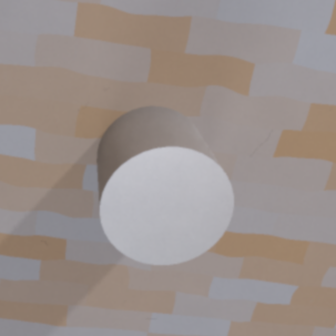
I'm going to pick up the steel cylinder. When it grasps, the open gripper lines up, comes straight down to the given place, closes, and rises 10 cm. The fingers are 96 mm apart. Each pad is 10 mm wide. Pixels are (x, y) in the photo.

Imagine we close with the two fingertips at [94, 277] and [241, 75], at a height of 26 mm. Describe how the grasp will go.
It's held firmly, and lifts cleanly.
